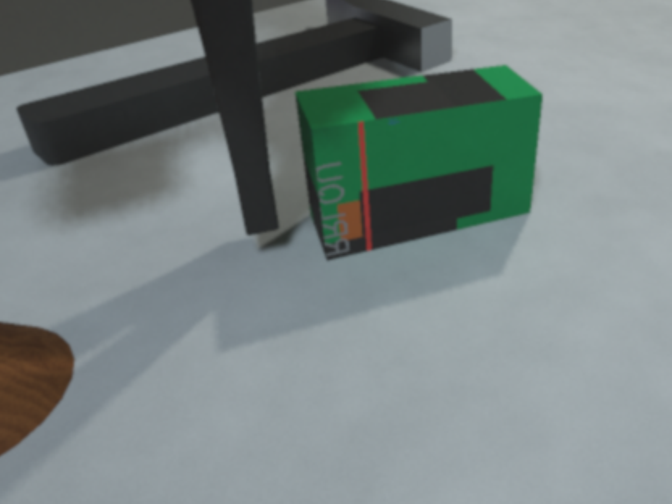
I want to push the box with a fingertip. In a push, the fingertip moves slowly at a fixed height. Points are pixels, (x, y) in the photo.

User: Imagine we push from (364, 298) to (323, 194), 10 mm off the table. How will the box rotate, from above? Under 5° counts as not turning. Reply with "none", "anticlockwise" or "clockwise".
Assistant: clockwise
